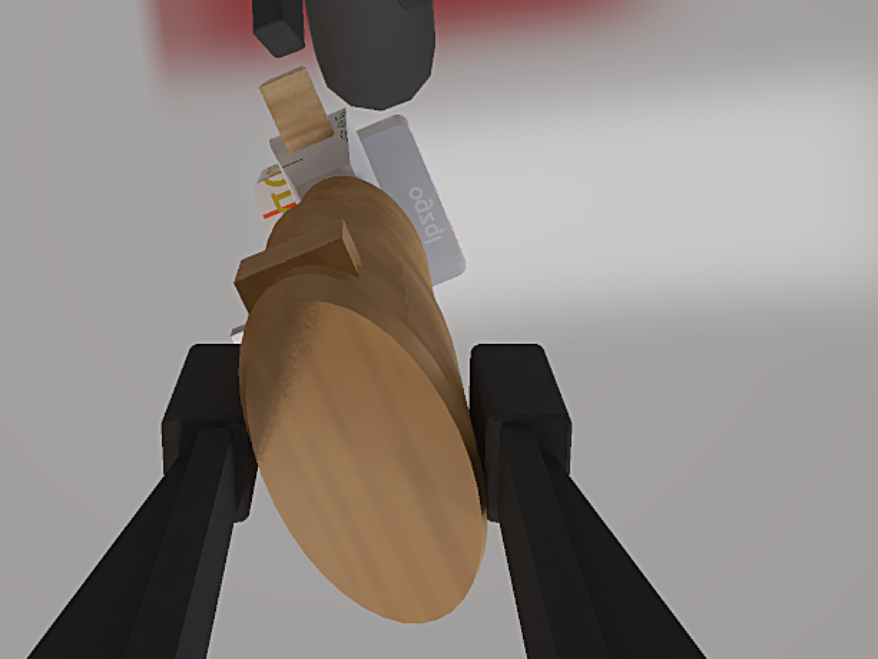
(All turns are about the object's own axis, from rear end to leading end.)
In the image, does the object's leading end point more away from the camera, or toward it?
Away
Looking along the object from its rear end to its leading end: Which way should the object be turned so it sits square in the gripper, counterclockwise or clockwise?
Clockwise
